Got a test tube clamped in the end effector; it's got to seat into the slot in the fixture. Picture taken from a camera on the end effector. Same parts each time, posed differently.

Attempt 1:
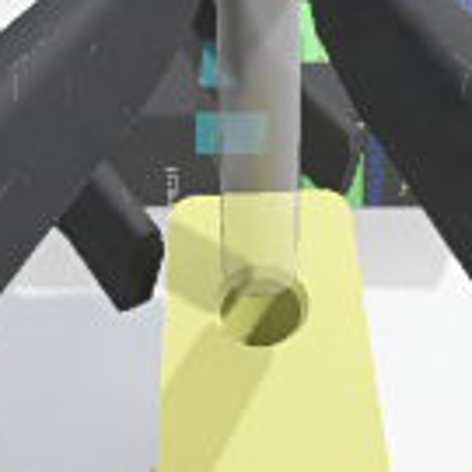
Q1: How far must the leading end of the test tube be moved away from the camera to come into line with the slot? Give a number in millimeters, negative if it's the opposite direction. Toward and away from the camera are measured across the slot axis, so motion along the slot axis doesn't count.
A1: 0

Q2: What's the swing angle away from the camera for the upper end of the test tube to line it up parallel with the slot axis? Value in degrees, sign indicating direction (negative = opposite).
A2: 0

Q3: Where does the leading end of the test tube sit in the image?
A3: (260, 267)

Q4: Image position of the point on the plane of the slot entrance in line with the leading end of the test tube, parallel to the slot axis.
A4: (260, 304)

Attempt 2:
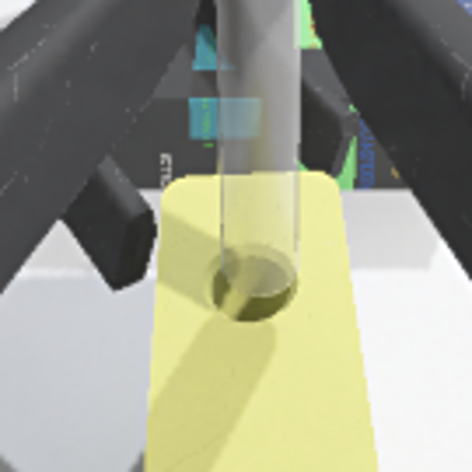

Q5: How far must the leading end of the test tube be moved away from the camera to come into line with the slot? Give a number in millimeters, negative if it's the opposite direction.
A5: 3

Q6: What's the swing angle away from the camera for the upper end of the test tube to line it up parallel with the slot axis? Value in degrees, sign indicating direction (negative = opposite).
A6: 0

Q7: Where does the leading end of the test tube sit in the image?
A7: (260, 267)

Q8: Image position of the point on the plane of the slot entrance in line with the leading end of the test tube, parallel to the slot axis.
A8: (260, 300)

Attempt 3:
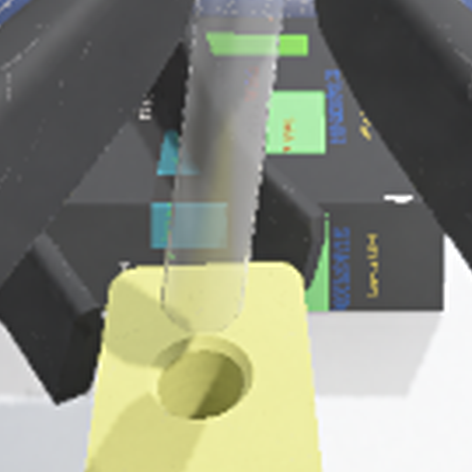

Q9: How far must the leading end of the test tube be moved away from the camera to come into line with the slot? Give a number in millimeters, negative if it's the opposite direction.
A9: -2

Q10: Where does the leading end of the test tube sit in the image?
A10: (201, 306)

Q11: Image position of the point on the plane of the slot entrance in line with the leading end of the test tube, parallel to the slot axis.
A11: (201, 364)

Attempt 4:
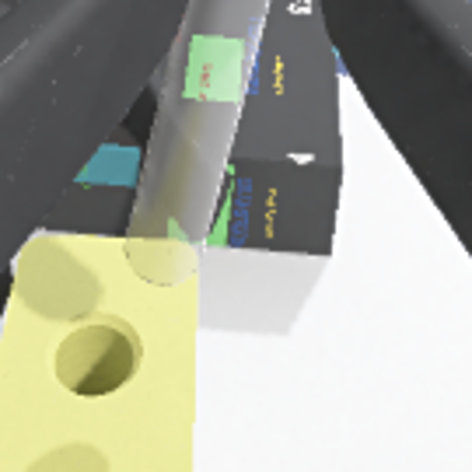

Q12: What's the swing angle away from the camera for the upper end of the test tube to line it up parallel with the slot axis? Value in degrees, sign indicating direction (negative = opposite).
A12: 1

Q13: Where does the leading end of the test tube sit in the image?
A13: (161, 256)

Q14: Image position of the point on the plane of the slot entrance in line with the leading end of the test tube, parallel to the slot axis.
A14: (152, 356)

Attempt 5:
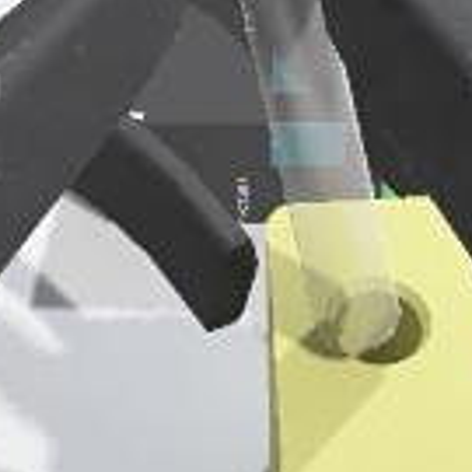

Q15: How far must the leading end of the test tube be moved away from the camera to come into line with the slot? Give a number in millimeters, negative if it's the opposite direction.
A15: 3

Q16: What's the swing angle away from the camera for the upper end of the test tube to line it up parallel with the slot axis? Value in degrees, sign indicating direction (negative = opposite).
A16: -11

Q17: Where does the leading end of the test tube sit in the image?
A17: (359, 325)

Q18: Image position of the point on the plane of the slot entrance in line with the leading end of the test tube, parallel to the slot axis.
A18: (359, 336)

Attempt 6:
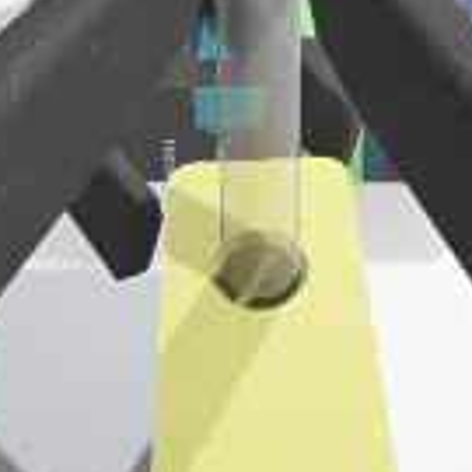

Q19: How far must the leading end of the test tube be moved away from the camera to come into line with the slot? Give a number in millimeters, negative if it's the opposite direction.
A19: 0

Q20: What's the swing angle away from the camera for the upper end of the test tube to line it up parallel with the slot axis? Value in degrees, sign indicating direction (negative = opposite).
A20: 0

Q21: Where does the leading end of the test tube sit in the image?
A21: (260, 267)

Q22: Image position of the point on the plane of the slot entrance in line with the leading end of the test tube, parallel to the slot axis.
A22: (260, 268)

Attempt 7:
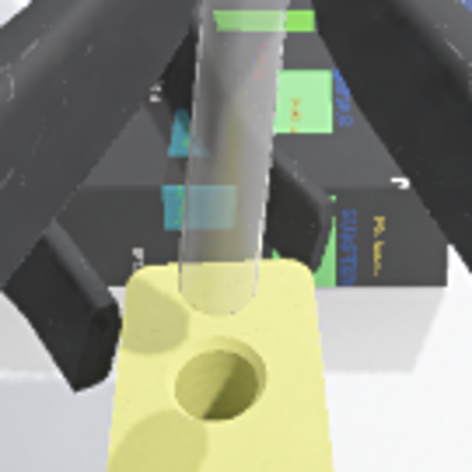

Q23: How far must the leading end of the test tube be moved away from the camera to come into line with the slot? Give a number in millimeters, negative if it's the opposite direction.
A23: -2

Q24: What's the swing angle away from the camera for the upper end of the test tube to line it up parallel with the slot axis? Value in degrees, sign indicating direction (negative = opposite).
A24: 1

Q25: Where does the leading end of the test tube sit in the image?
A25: (216, 287)

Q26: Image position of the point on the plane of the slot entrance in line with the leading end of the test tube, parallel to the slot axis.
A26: (217, 363)

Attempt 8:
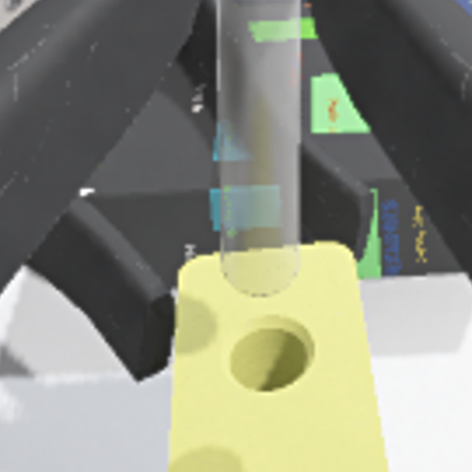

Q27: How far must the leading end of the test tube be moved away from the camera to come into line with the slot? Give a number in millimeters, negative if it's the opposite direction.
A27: 3

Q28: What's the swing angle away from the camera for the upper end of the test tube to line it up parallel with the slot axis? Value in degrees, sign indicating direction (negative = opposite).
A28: 6

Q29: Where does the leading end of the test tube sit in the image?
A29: (260, 267)

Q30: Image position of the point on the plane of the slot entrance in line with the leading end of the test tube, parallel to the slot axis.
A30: (268, 367)
